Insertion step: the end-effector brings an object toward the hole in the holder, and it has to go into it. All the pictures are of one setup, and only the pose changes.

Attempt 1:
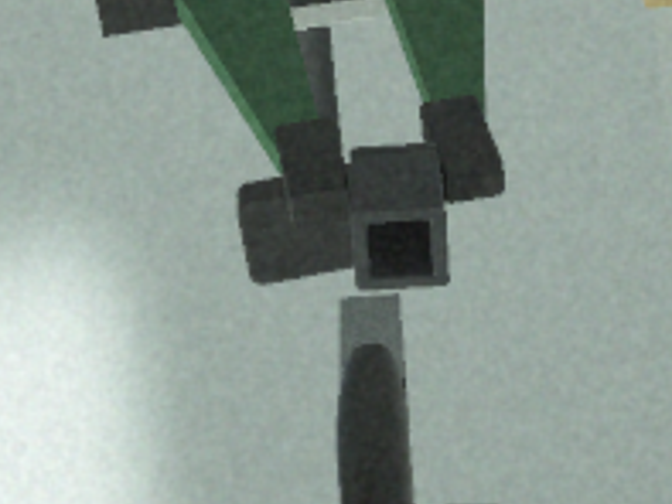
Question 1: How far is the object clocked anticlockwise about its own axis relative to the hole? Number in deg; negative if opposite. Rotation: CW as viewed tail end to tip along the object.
+0.6
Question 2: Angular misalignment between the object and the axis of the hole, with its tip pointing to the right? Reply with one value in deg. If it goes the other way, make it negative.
-0.1
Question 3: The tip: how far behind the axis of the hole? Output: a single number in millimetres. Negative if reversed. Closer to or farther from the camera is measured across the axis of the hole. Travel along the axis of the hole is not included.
+0.2
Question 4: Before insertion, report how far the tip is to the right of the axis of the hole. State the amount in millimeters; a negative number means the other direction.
-5.1
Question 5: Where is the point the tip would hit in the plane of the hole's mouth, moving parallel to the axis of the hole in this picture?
(369, 252)
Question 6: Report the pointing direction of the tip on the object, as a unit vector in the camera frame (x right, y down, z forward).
[0.02, -0.42, 0.91]

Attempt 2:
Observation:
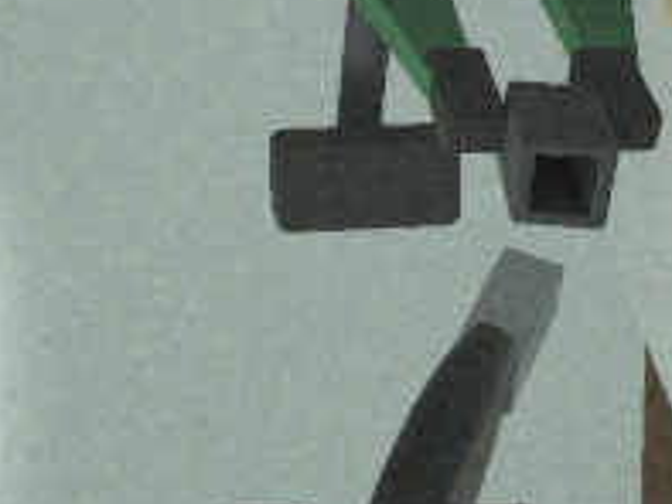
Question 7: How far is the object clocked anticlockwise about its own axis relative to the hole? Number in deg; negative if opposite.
+0.6
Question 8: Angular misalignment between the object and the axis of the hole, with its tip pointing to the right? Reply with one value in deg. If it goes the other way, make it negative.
+27.2
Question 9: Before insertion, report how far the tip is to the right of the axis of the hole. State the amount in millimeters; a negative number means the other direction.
-8.2
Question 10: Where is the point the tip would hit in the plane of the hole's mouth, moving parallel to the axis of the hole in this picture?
(512, 194)
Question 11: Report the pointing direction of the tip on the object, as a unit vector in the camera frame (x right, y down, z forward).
[0.43, -0.57, 0.70]

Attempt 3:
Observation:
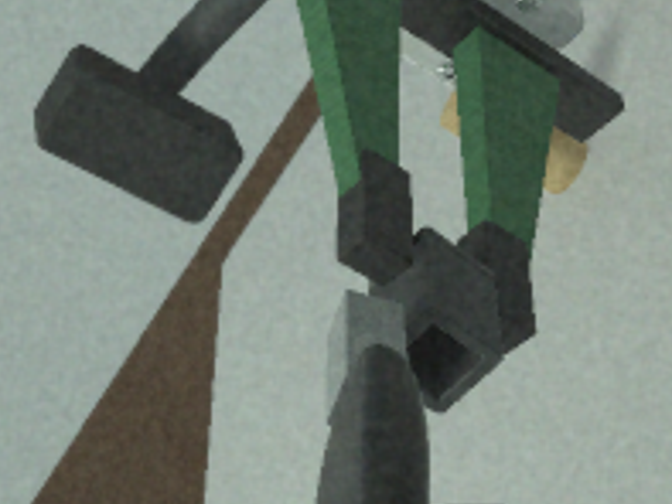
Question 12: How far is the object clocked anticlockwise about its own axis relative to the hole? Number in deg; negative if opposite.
+21.4
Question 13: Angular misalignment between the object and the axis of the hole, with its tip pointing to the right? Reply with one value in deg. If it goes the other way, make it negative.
-1.3
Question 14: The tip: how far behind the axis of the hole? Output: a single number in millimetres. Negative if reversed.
-9.4
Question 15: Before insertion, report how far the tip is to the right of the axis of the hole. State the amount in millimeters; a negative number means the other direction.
-10.6
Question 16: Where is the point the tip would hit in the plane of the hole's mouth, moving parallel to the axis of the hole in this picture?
(364, 314)
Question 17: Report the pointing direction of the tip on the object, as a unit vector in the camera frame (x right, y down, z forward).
[0.02, -0.42, 0.91]

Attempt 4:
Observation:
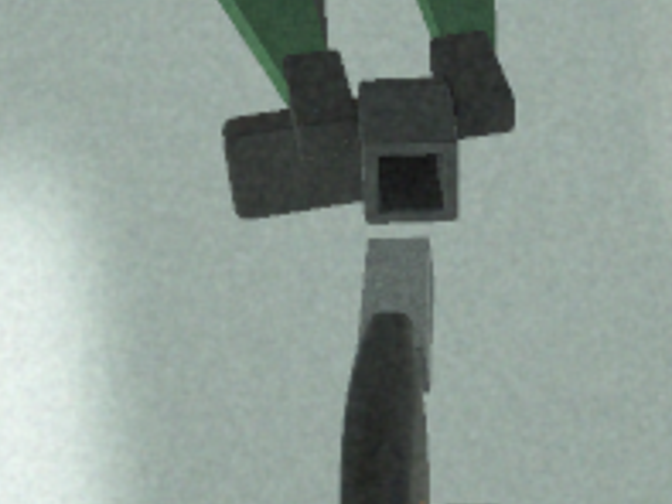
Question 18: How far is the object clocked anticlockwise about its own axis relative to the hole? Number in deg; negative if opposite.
+4.6
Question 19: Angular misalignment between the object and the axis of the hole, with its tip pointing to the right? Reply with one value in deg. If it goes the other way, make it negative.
+6.4
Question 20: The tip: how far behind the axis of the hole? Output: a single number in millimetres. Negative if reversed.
-0.8
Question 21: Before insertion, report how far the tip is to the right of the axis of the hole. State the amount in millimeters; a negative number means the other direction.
-2.6
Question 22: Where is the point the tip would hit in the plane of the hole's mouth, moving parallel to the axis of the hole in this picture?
(394, 180)
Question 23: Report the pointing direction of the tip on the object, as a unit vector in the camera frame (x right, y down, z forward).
[0.10, -0.62, 0.78]

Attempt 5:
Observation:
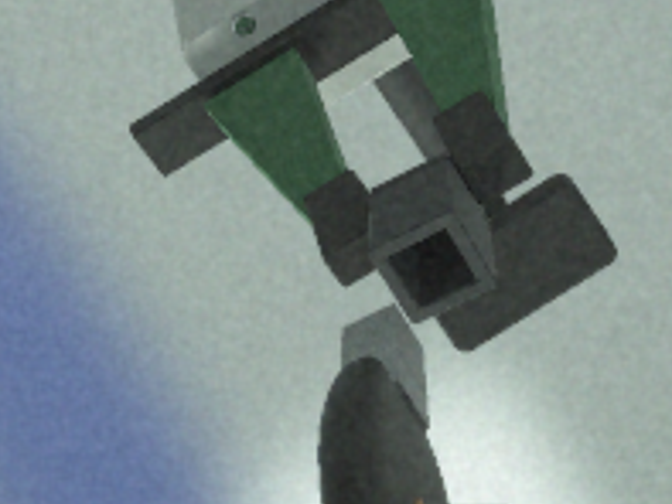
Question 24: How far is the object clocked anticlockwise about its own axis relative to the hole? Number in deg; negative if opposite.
-0.7
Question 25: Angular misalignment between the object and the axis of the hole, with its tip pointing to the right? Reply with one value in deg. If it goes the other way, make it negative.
-1.4
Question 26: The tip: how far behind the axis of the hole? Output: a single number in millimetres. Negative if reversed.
+5.7
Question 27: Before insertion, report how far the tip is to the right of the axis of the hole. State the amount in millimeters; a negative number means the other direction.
-7.8
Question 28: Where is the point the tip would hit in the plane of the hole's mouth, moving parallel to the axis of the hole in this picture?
(383, 301)
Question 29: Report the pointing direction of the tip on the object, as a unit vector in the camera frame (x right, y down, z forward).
[0.03, -0.37, 0.93]

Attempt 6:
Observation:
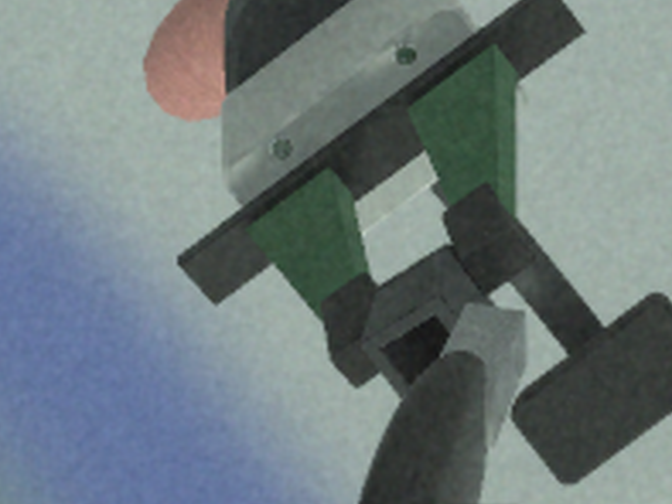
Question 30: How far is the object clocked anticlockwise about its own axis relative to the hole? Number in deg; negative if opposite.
-35.0
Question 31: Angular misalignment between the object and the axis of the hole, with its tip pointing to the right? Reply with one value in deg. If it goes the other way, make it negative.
+10.7
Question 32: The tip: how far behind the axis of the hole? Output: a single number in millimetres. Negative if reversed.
-8.0
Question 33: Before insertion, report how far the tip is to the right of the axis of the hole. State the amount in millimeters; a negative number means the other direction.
+9.8
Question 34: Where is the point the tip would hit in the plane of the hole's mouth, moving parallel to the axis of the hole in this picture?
(498, 319)
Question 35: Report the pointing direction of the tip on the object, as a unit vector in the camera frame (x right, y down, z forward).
[0.35, -0.39, 0.85]

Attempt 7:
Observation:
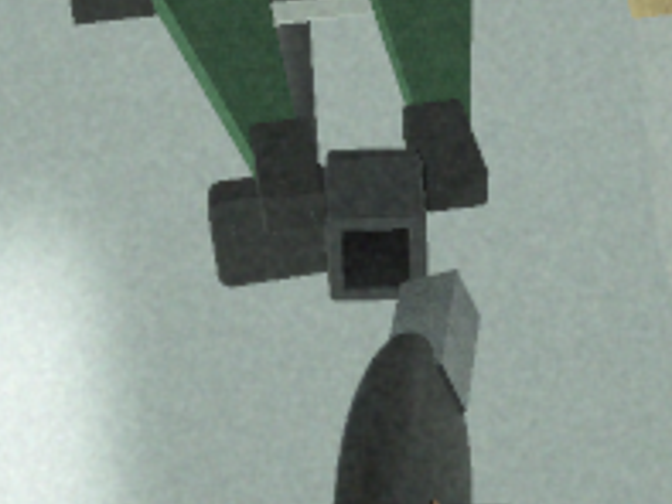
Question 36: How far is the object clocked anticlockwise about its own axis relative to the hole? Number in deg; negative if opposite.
+21.9
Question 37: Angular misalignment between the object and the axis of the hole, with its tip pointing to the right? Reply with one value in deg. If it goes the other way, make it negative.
+10.3
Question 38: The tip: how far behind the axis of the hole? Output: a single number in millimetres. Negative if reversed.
+1.8
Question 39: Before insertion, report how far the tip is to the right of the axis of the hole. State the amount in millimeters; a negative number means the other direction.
+9.1
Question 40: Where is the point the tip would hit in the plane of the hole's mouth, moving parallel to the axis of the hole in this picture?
(437, 265)
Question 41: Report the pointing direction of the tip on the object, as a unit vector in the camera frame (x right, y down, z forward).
[0.19, -0.49, 0.85]

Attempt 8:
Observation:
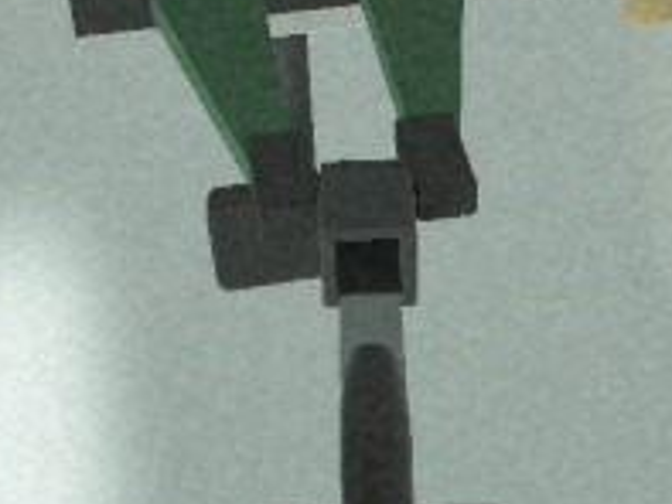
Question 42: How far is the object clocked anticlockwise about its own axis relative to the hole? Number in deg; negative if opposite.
0.0
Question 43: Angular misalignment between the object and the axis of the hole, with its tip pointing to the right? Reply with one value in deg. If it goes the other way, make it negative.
0.0
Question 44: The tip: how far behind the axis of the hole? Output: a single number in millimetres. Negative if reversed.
0.0
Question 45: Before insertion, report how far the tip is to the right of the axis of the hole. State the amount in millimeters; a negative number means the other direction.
0.0
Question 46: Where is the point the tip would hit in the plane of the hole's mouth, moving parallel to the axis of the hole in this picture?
(369, 268)
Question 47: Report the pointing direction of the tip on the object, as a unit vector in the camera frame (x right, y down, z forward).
[0.02, -0.42, 0.91]
